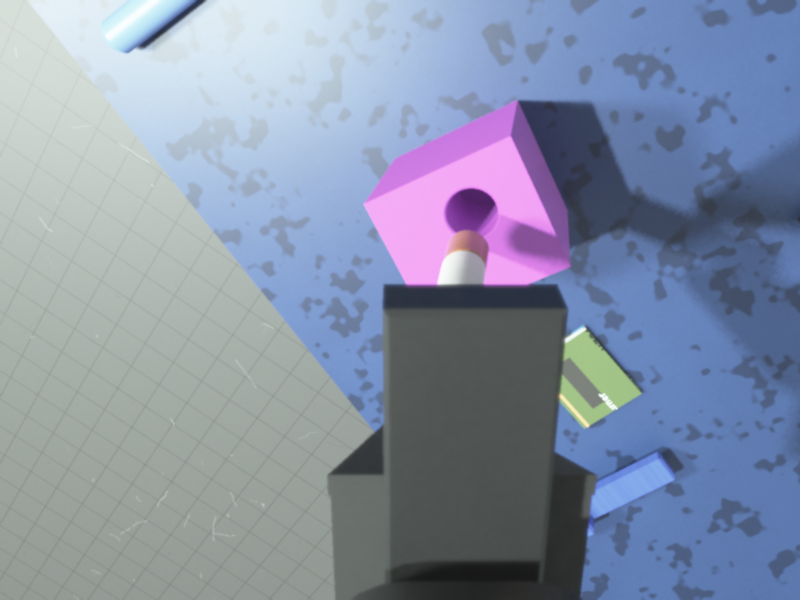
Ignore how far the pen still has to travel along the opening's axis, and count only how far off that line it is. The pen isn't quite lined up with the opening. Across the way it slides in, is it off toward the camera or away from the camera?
away
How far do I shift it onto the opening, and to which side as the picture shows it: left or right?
1 mm to the left
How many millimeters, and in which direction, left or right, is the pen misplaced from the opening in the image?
1 mm, right
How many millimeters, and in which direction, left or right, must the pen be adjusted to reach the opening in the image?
1 mm, left
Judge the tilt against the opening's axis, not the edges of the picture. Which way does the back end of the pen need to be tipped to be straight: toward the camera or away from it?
The back end needs to be tipped toward the camera.
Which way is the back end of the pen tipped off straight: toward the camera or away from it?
The back end is tipped away from the camera.
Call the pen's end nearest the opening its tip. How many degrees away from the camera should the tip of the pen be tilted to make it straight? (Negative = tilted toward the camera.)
7°
